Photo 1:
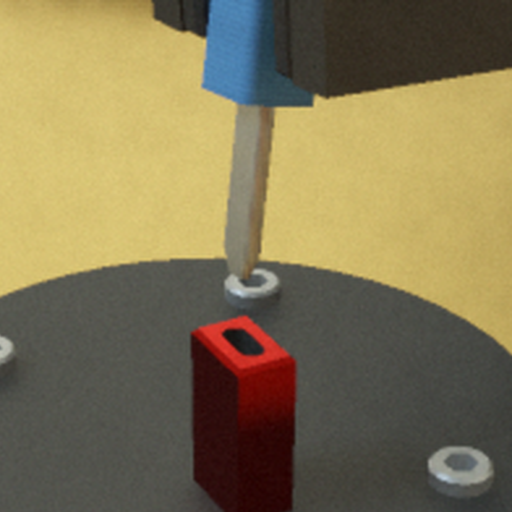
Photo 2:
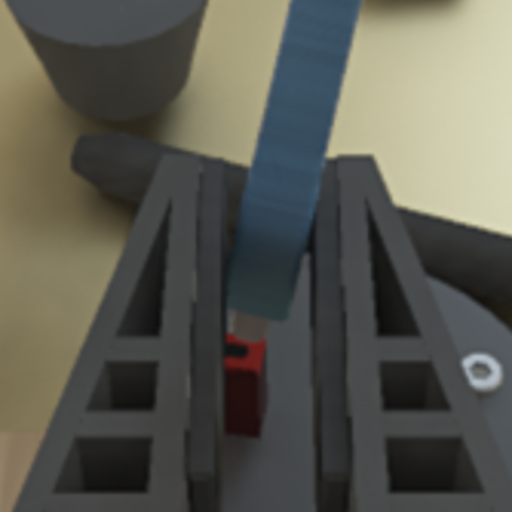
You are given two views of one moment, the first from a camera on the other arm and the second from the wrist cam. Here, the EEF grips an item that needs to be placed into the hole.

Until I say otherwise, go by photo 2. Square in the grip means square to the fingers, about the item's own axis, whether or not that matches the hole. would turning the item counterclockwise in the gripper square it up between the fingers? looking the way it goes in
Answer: yes
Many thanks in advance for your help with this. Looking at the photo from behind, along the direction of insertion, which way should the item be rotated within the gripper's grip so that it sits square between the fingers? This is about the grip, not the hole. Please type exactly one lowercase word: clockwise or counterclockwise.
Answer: counterclockwise
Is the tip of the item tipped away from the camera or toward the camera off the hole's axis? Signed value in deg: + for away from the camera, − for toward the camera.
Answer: 13
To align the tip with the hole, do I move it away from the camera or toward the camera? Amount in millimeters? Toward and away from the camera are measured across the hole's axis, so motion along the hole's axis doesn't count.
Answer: Away, 1 mm
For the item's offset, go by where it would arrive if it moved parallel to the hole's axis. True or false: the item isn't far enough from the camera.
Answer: True
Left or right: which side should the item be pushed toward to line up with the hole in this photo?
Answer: left
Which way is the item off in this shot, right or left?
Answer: It's off to the right.
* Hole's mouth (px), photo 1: (243,341)
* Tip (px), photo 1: (239,275)
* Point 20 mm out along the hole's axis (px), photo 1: (245,78)
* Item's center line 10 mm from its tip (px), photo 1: (252,137)
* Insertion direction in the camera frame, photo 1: [-0.03, 0.77, 0.64]
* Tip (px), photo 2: (247,337)
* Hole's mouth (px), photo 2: (229,349)
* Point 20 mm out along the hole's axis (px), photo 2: (222,234)
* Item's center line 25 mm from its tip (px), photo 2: (271,232)
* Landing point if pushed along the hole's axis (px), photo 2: (248,359)
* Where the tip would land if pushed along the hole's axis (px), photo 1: (239,325)
